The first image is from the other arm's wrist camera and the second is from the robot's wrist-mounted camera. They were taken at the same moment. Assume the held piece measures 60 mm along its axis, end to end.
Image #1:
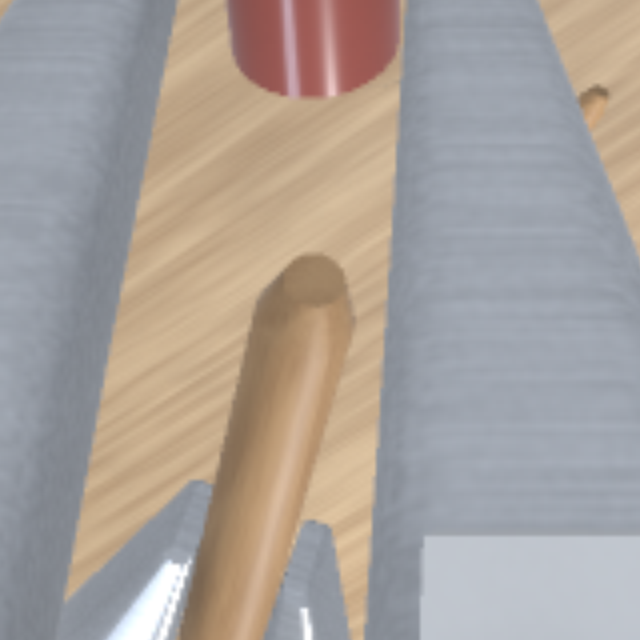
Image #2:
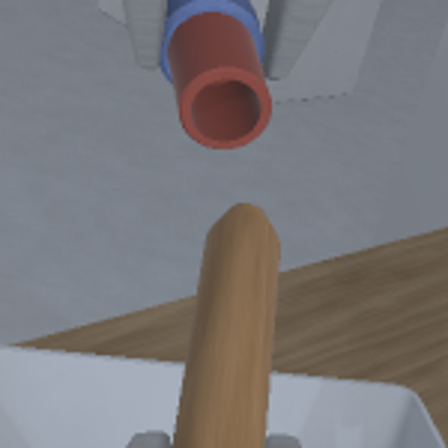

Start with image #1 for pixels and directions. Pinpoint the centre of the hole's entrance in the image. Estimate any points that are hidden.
(316, 38)

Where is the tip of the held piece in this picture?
(314, 279)

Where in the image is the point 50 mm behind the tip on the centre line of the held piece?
(234, 588)

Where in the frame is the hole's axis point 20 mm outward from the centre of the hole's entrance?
(327, 215)

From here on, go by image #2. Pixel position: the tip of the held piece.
(245, 221)

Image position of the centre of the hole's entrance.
(226, 111)

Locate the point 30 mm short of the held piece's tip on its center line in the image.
(225, 390)

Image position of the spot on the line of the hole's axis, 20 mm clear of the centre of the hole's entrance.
(246, 194)

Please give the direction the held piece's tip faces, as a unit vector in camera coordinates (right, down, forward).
[-0.02, -0.64, 0.77]

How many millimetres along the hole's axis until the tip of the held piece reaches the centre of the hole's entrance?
27.1 mm

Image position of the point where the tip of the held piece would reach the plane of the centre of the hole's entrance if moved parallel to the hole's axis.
(217, 104)

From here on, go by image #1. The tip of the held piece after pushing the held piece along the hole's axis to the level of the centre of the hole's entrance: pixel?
(297, 46)

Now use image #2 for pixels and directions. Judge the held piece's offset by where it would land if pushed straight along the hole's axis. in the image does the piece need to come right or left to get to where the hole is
right

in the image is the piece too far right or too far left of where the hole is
too far left

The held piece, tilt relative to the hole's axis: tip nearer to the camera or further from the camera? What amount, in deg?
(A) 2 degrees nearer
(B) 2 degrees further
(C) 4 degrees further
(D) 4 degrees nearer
C

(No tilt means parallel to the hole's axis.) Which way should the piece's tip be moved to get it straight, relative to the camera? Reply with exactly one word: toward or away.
toward

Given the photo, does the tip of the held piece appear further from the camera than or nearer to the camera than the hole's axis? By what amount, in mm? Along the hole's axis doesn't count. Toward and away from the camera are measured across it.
Nearer, 1.2 mm

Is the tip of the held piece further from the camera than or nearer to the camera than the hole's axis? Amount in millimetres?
Nearer, 1.2 mm

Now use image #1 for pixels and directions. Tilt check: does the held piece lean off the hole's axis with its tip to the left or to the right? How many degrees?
Right, 12 degrees

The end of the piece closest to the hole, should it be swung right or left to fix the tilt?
It should be swung left.
